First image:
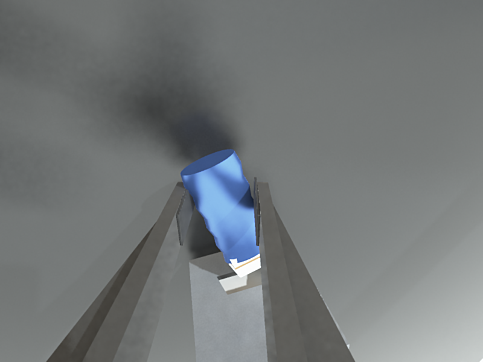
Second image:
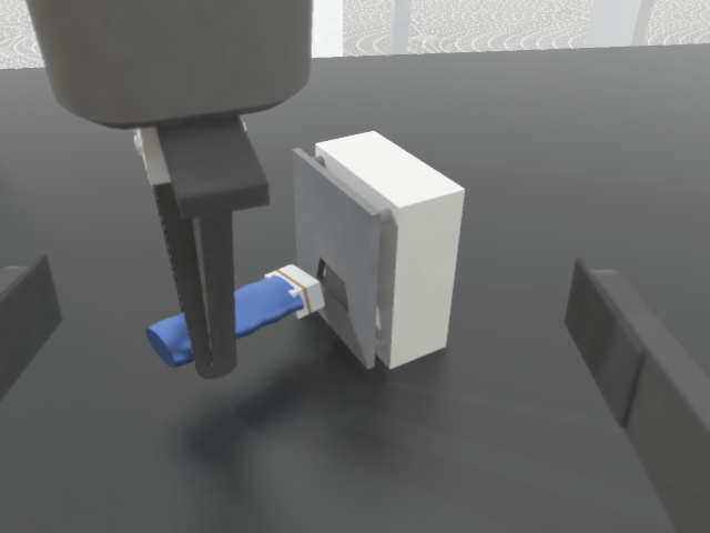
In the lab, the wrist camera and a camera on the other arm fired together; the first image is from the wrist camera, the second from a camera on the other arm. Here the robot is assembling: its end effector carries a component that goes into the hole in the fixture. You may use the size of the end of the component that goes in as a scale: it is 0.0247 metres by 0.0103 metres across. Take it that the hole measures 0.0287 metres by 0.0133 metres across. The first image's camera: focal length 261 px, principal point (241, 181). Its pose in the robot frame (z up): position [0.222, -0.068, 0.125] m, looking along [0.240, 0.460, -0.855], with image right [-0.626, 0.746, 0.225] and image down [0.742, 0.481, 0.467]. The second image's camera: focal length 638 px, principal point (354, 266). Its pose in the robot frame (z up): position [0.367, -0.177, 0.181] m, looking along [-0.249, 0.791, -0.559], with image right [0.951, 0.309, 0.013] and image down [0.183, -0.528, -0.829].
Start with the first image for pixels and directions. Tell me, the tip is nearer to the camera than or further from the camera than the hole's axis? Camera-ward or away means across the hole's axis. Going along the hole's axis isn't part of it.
further

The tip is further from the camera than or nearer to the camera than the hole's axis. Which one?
further

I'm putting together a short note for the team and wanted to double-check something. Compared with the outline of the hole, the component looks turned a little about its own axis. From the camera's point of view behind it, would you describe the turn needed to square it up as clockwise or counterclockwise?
Clockwise

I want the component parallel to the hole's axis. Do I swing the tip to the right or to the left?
left

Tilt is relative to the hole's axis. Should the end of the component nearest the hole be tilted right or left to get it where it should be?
left

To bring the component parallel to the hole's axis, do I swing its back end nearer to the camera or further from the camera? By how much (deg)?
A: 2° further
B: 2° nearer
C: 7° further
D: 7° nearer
A

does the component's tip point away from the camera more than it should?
yes
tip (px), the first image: (253, 262)
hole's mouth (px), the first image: (244, 278)
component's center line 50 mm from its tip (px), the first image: (220, 190)
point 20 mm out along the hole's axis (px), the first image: (238, 252)
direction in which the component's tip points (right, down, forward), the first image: [0.31, 0.79, 0.53]
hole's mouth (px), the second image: (332, 282)
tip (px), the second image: (306, 283)
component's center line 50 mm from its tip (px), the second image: (198, 331)
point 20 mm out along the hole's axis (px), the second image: (287, 296)
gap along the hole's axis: 8.4 mm
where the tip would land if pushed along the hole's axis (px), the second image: (324, 277)
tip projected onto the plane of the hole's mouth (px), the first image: (255, 273)

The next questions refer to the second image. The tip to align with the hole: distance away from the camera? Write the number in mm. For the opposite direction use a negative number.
-6.1

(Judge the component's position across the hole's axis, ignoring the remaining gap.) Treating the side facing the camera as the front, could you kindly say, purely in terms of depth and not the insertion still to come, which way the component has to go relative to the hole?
Toward the front

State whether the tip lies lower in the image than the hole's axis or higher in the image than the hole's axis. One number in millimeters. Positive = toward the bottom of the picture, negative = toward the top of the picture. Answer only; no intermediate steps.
-3.0

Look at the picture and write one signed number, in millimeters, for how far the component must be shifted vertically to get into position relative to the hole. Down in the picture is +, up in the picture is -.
+3.0 mm

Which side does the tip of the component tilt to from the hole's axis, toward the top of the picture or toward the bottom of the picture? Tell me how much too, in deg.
up, 6°

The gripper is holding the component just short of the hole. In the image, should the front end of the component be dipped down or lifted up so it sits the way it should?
down
